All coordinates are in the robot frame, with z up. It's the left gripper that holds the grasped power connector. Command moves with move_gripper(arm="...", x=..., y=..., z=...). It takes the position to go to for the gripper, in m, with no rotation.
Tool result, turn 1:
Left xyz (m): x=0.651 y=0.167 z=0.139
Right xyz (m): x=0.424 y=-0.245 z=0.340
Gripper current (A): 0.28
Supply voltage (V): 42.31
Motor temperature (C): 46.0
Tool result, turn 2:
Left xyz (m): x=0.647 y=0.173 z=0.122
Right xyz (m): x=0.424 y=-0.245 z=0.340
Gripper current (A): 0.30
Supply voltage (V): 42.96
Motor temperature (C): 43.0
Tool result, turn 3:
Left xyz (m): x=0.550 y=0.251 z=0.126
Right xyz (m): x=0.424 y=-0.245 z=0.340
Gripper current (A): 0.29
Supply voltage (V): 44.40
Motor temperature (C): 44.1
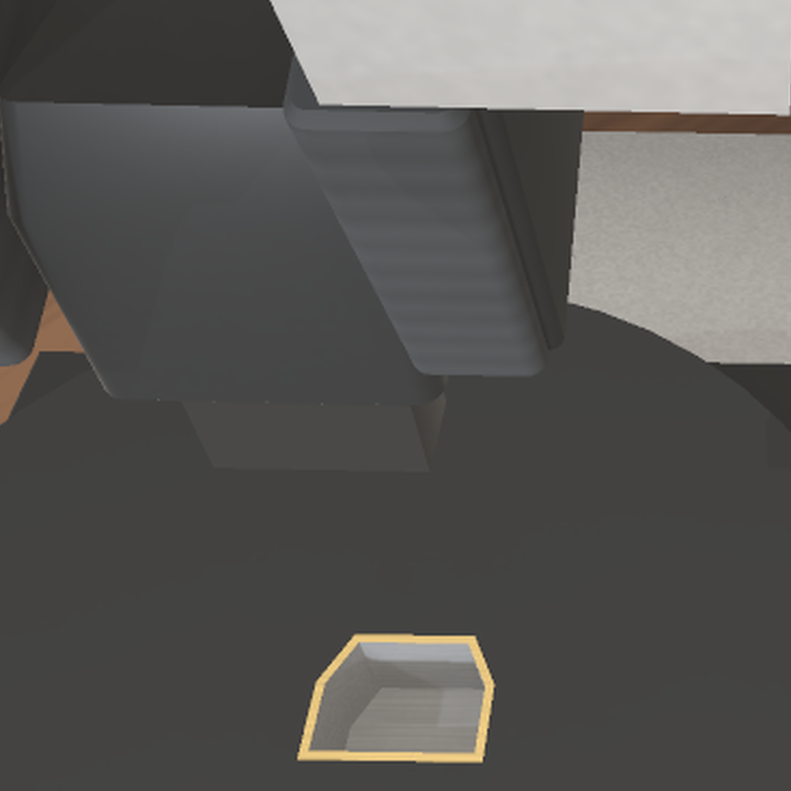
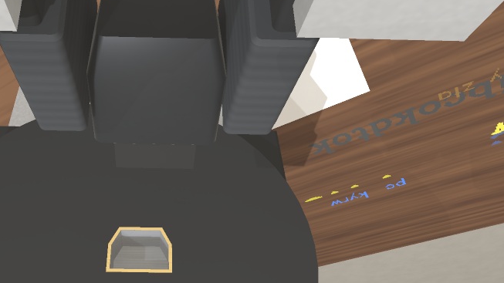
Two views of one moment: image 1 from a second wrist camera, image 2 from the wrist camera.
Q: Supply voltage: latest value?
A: 44.40 V

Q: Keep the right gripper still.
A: move_gripper(arm="right", x=0.424, y=-0.245, z=0.340)
